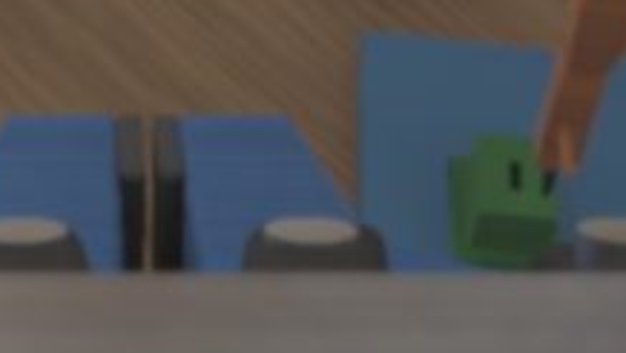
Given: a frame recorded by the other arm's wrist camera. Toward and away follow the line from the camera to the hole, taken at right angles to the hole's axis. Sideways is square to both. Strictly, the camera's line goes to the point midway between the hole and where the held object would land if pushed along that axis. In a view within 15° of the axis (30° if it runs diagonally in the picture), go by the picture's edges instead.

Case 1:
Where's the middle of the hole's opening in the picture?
(516, 175)
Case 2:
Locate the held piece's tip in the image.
(544, 188)
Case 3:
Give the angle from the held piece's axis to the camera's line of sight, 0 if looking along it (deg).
45.9°
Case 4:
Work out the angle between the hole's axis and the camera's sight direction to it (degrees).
41.7°
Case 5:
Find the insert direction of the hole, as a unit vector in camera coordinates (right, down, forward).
[-0.06, 0.66, 0.75]
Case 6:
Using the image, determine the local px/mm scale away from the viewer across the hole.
6.0
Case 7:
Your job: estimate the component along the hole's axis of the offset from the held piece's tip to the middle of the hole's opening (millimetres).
6 mm
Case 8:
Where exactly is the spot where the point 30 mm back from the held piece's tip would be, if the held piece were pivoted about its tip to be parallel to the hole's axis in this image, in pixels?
(601, 17)
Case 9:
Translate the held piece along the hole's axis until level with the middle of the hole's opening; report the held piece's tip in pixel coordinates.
(534, 217)
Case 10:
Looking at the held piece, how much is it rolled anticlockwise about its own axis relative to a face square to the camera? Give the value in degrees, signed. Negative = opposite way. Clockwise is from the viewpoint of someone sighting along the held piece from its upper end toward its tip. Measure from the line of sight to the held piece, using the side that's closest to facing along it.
12.3
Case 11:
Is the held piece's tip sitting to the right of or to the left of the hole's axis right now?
Right
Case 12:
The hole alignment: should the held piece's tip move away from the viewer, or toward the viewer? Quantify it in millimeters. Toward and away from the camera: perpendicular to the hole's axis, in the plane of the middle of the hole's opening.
Away, 6 mm
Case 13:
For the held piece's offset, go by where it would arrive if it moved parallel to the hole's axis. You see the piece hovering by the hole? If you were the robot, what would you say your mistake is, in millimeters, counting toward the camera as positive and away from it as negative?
+6 mm
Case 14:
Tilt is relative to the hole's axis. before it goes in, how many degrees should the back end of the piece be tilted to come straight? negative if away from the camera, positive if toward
+4.4°
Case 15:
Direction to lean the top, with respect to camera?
Toward the camera.
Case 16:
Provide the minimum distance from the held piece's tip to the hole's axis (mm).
7 mm
